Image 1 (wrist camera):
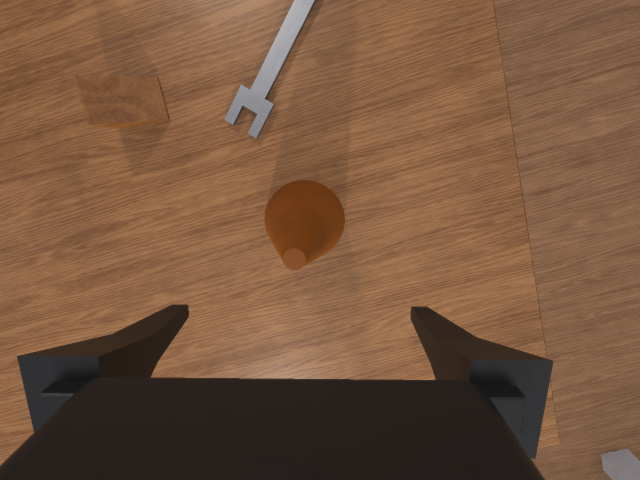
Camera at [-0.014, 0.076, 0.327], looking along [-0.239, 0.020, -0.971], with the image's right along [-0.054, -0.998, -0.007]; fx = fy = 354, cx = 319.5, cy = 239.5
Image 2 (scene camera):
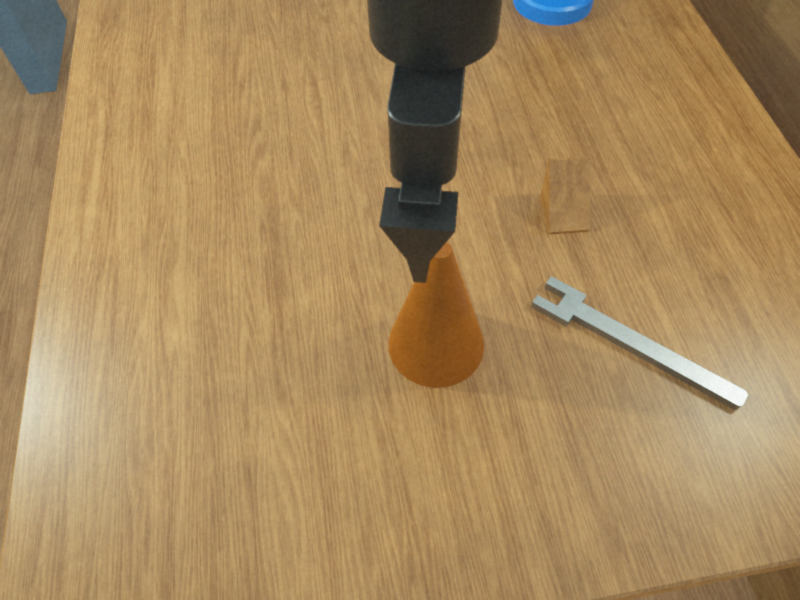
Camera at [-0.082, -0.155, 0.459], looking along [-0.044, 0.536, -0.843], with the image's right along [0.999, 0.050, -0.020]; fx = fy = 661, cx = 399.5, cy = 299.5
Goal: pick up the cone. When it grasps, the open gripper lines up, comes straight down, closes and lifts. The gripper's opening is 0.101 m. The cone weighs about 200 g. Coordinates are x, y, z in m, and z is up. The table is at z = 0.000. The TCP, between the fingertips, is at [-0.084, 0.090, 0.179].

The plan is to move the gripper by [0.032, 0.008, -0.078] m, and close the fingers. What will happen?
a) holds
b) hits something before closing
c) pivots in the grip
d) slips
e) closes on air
e
